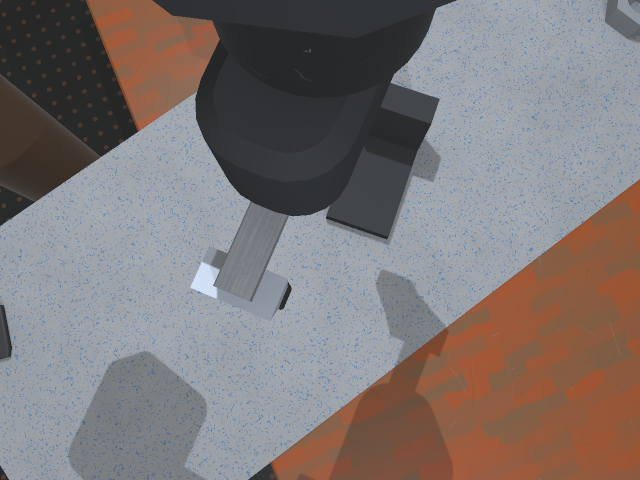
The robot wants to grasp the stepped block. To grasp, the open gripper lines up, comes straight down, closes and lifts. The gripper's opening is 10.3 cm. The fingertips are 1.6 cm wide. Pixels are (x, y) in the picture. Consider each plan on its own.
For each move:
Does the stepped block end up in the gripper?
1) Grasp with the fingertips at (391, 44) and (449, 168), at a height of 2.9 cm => No
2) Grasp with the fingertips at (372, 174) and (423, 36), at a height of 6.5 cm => Yes
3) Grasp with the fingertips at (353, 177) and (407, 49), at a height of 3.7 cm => Yes
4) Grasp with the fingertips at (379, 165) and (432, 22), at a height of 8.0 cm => No
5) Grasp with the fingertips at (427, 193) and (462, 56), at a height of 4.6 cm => No
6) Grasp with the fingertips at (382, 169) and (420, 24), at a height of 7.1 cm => No
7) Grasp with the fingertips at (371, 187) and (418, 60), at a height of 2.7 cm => Yes
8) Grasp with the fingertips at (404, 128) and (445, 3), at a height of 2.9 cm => No
